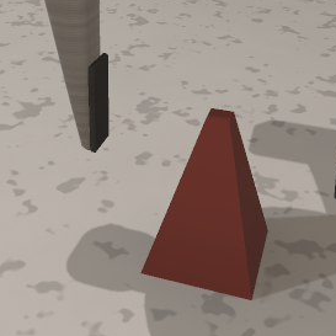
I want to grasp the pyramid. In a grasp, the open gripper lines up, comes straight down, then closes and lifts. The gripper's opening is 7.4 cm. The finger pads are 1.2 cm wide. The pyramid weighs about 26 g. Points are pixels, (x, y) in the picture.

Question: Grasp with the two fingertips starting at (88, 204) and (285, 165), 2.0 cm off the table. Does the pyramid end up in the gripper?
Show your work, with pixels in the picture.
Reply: Way in: clear.
The fingers overlap it by 2.8 cm from their tips.
They meet a corner or a slope.
That's too steep for friction to hold.
Answer: No
